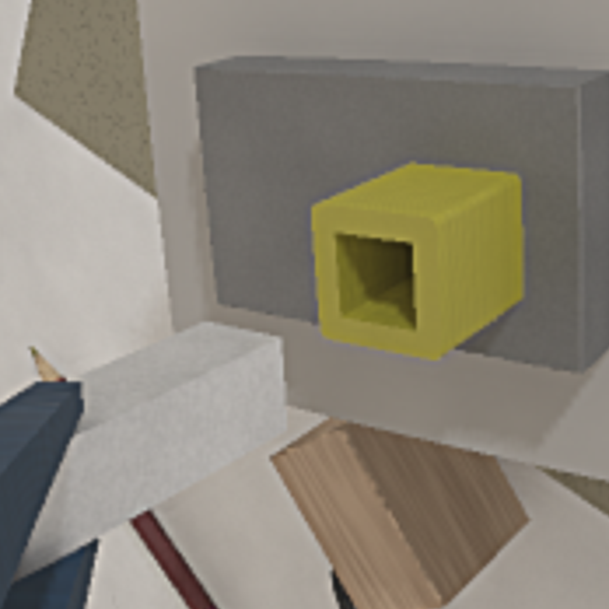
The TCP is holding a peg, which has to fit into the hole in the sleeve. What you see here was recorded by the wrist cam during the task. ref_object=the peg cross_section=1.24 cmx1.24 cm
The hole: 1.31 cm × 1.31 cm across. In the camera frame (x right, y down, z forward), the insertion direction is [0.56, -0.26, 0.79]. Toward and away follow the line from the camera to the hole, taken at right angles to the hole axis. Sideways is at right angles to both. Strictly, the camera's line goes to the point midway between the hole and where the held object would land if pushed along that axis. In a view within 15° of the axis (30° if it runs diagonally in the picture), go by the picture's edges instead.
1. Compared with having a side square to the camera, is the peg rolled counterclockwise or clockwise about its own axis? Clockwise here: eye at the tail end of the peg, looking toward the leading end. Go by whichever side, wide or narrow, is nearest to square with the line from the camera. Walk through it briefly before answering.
Across its leading end, its midline runs from [242, 329] to [249, 419]
Square to the camera, that would run from [224, 331] to [268, 418]
So it's rolled about 31° clockwise
So: Clockwise
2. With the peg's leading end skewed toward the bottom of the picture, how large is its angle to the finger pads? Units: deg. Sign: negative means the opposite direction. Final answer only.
-2
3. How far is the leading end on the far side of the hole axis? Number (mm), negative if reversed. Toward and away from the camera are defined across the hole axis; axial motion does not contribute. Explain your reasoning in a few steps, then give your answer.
Leading end at [246, 375], hole at [375, 281]
Gap along the axis ≈ 27.0 mm
Pushed straight in, it lands at [364, 306]
Its miss has a component of 21.8 px to the far side
Scale that way ≈ 5.41 px/mm
Offset = 21.8 / 5.41 = 4.0 mm
So: 4.0
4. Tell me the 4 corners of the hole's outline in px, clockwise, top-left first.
[334, 232], [412, 243], [416, 331], [340, 317]
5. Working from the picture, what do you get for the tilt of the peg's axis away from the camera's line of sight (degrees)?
46
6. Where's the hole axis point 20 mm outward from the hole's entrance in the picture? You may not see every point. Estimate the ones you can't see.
[289, 328]
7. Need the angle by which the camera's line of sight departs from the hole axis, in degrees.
39
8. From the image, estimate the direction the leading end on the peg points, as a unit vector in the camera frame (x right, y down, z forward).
[0.57, -0.22, 0.79]
